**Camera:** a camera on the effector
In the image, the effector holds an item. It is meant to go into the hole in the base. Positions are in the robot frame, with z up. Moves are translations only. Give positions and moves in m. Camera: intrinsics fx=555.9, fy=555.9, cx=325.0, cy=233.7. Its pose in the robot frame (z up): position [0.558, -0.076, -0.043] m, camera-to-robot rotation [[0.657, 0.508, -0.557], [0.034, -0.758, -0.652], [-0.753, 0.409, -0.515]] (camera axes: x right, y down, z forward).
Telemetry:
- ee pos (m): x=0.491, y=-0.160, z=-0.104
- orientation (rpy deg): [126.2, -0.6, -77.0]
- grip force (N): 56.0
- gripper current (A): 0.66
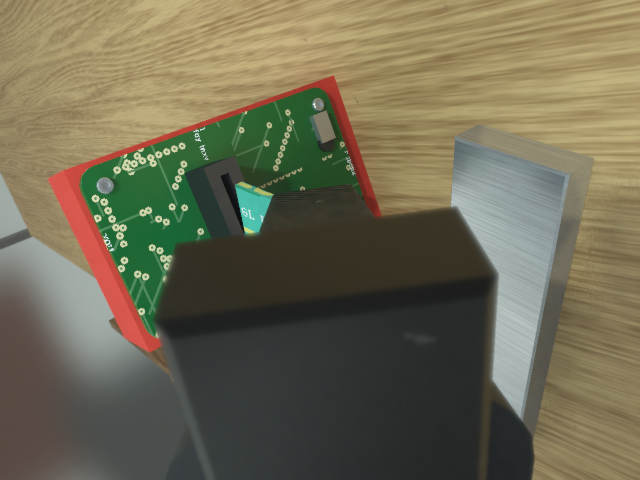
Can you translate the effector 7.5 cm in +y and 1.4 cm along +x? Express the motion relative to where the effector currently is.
x=0.014, y=0.075, z=0.000
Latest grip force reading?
56.0 N
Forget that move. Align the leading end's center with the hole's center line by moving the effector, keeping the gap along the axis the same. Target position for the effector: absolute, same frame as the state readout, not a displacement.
x=0.490, y=-0.159, z=-0.106
